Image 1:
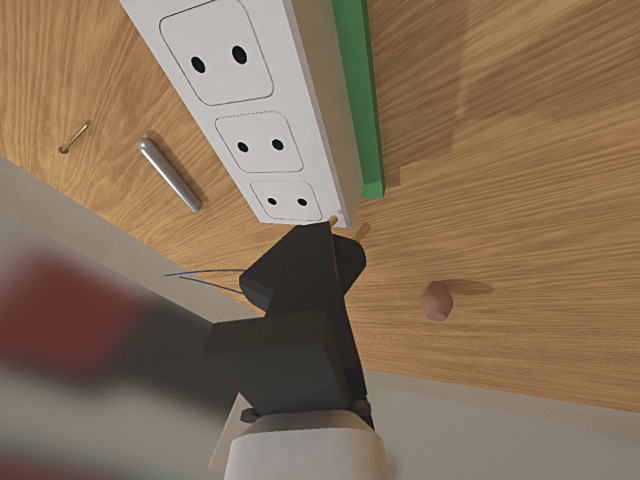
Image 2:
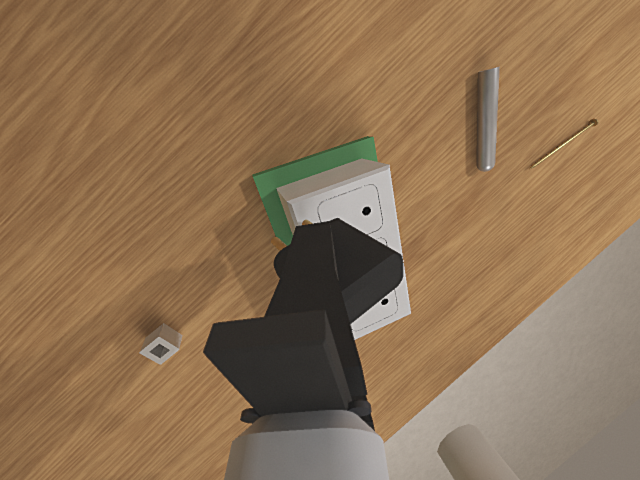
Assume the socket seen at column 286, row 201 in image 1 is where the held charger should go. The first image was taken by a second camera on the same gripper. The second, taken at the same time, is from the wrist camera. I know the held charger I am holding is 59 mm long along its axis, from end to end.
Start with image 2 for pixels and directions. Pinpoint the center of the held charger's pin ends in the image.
(290, 231)
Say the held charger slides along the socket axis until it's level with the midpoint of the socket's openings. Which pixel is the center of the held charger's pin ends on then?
(288, 227)
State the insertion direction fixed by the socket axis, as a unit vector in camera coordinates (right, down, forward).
[-0.30, -0.37, 0.88]
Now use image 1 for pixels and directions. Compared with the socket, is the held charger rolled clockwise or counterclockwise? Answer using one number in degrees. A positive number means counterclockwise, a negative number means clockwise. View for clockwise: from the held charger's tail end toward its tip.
1.5
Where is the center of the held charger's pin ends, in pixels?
(350, 221)
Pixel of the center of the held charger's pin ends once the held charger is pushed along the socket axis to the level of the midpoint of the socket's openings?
(353, 213)
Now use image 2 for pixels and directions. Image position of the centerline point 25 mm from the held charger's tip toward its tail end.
(317, 253)
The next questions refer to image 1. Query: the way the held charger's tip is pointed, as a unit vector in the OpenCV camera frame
[0.58, -0.59, 0.56]
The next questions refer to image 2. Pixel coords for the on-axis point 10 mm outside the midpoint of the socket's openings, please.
(359, 222)
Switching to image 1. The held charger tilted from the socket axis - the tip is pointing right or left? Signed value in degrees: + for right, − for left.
19.4
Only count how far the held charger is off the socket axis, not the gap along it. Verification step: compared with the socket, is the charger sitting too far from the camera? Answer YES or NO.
NO
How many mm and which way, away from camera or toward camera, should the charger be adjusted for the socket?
12 mm away from the camera.
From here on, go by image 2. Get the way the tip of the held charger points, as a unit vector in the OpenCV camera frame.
[-0.58, -0.42, 0.70]
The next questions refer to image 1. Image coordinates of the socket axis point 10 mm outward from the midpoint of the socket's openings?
(279, 215)
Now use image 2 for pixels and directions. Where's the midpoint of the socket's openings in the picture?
(351, 216)
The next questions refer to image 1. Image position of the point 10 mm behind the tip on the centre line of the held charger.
(340, 233)
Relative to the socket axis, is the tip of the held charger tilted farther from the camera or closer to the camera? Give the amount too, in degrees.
1.9° farther
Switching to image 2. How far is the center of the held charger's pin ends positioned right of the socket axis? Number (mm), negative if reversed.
-37
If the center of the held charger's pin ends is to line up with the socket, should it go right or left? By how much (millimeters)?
37 mm right
